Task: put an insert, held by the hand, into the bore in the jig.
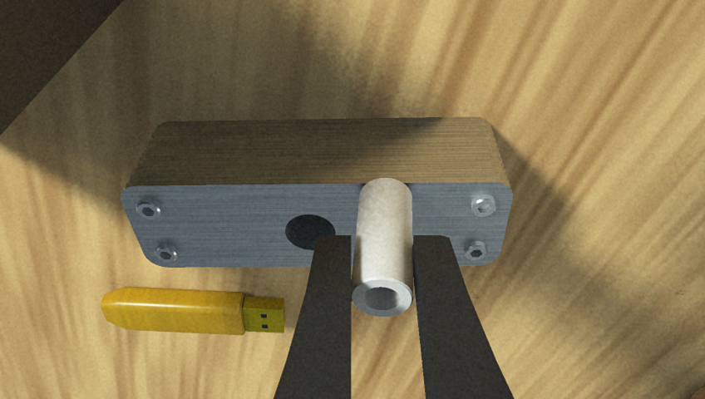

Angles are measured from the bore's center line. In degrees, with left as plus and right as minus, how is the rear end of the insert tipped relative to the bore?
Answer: +3°
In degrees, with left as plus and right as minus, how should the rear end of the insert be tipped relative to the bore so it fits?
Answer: -3°
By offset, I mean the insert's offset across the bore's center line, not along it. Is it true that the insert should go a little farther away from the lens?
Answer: Yes
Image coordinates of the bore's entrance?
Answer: [310, 232]
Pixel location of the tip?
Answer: [385, 197]
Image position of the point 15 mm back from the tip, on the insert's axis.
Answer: [383, 256]
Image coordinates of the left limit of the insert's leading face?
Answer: [359, 195]
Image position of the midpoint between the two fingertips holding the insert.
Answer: [381, 244]
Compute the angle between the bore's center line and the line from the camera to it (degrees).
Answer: 46
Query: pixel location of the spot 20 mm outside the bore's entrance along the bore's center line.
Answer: [301, 312]
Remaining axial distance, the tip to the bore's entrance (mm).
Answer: 1.4 mm
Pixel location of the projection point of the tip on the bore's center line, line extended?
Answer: [309, 237]
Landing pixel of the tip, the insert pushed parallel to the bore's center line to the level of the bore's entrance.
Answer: [385, 193]
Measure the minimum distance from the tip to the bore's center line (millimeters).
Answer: 18.8
